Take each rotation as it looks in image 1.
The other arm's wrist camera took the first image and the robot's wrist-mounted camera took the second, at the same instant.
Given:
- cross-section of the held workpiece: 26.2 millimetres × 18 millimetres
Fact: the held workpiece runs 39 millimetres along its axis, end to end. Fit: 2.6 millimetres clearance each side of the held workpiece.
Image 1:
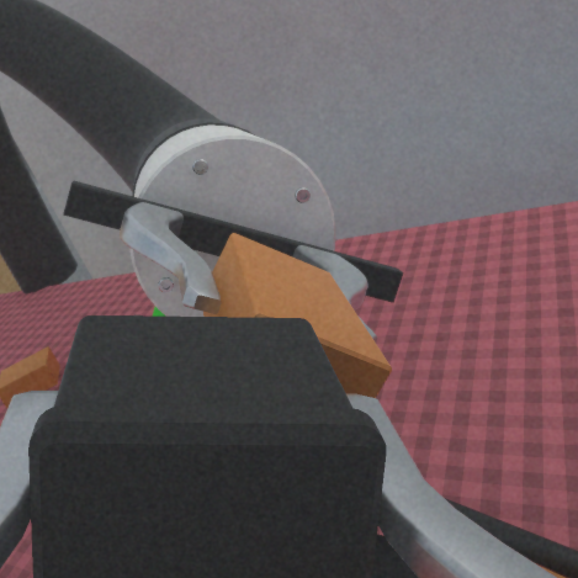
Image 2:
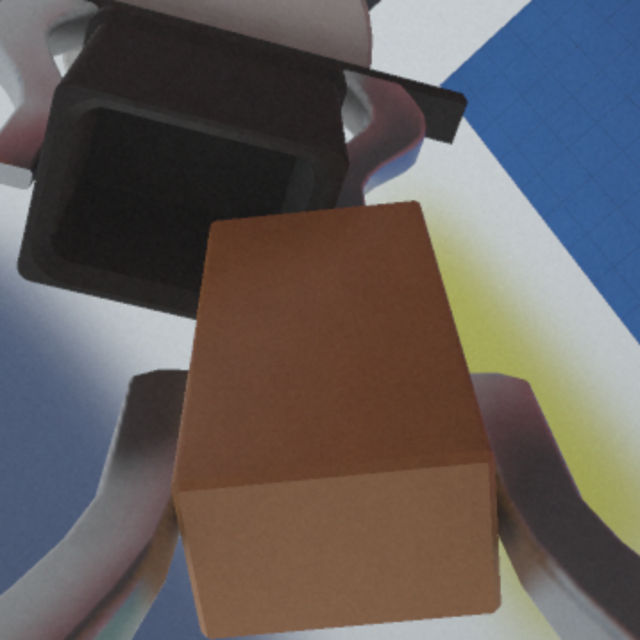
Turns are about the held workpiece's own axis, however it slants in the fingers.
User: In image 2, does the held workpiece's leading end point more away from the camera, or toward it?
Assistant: away

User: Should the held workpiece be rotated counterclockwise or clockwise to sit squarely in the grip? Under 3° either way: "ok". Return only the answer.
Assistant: counterclockwise

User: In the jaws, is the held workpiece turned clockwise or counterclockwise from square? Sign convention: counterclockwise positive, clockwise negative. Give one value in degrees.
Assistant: -8
